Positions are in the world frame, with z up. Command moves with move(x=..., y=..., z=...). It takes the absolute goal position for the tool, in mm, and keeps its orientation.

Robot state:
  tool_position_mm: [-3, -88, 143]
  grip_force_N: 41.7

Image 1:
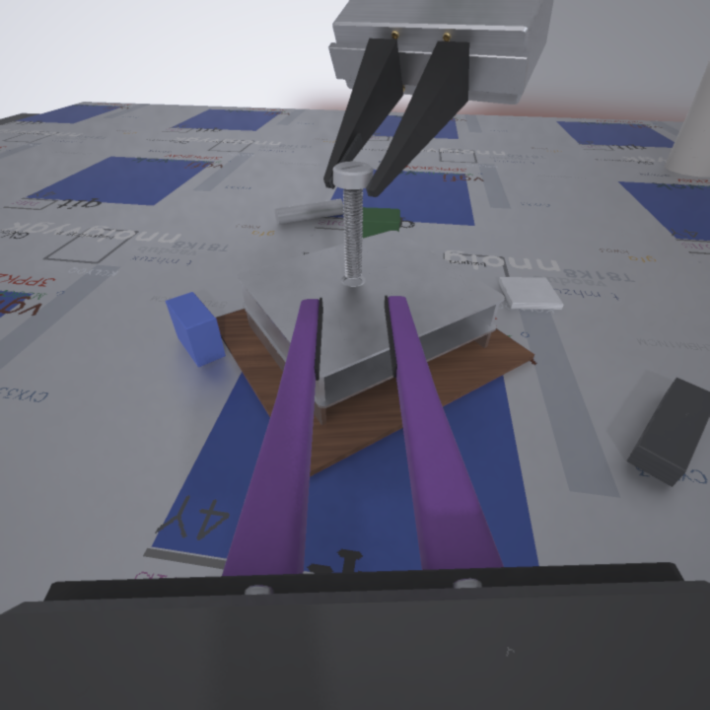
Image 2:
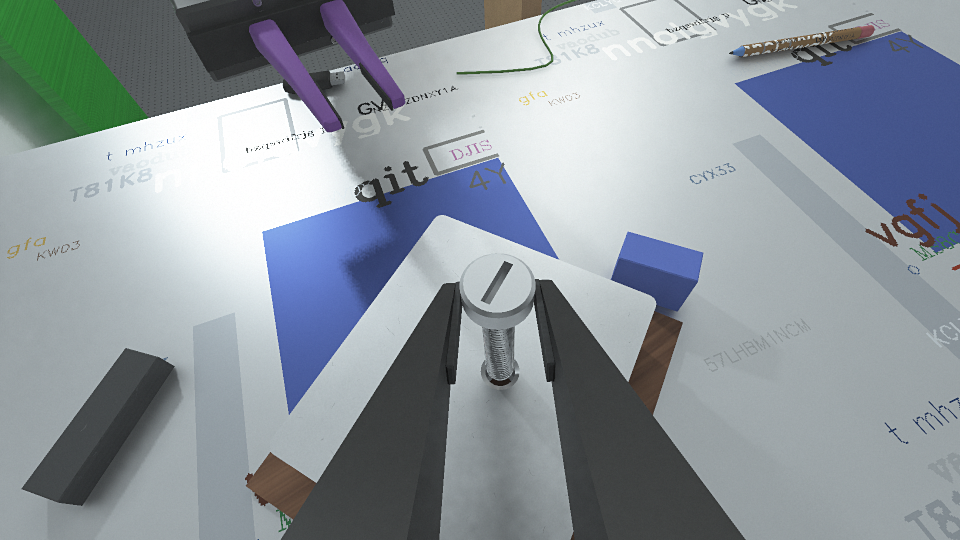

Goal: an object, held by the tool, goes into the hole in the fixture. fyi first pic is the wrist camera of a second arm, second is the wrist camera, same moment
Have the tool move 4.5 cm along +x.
move(x=42, y=-88, z=143)

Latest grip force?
41.7 N
